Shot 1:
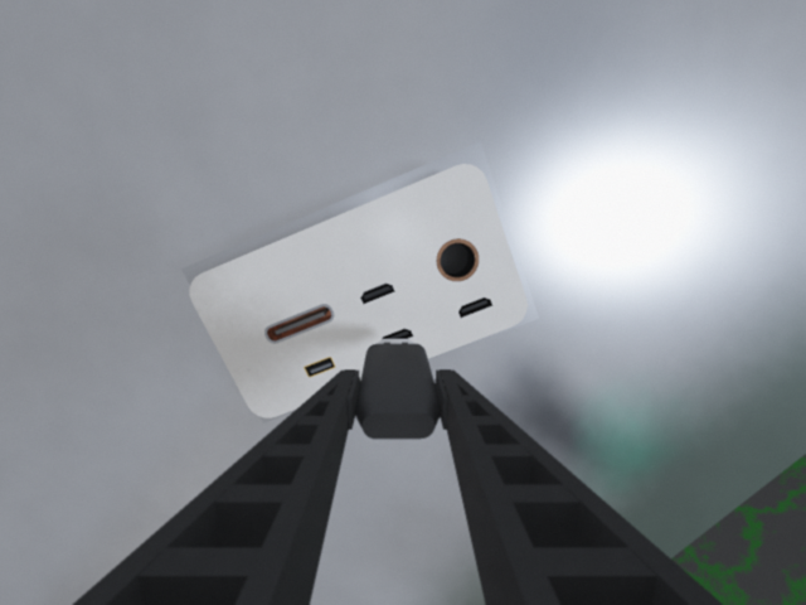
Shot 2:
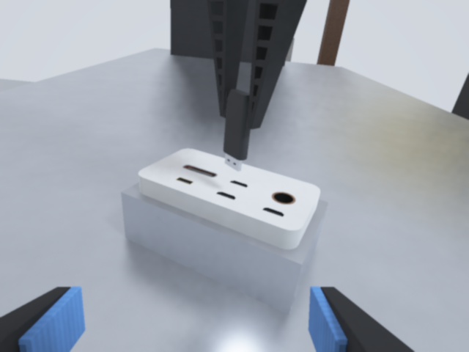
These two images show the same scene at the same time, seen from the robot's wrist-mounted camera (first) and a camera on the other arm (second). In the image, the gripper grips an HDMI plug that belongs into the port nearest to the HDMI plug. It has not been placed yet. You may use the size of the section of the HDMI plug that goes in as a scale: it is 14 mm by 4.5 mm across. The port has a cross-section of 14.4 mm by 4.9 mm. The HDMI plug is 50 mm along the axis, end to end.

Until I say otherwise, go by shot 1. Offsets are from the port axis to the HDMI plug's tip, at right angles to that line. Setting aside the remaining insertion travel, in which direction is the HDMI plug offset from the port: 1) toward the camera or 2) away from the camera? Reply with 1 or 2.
1

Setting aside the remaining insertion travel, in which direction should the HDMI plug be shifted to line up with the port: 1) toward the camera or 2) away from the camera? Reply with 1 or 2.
2

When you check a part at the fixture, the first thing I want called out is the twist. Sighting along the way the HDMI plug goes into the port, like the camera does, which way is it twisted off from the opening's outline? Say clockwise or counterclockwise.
clockwise

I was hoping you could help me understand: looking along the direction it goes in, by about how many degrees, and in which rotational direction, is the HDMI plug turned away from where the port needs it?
22.0° clockwise
